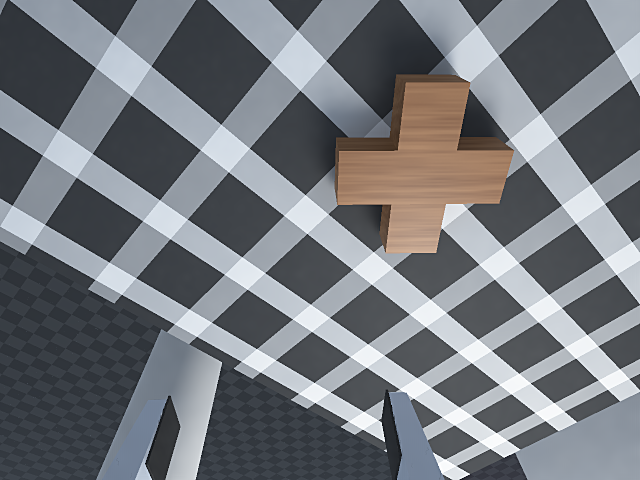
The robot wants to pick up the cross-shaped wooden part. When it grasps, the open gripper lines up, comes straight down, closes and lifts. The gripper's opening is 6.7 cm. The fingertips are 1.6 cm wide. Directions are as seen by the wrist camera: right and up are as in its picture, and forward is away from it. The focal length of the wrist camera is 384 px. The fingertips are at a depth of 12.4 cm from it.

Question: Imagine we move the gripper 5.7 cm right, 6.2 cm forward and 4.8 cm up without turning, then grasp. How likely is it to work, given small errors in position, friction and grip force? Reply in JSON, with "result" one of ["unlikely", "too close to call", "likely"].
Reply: {"result": "unlikely"}

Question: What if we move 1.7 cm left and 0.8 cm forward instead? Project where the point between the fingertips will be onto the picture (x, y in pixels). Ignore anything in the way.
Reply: (232, 398)

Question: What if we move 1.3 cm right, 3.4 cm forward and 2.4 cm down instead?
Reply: (320, 431)

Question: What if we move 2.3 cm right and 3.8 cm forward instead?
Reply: (344, 368)

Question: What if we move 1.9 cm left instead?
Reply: (221, 408)

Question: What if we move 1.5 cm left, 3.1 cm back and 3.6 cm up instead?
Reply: (205, 315)

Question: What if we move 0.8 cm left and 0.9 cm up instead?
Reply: (255, 379)

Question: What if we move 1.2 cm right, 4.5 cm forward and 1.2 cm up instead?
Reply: (318, 335)
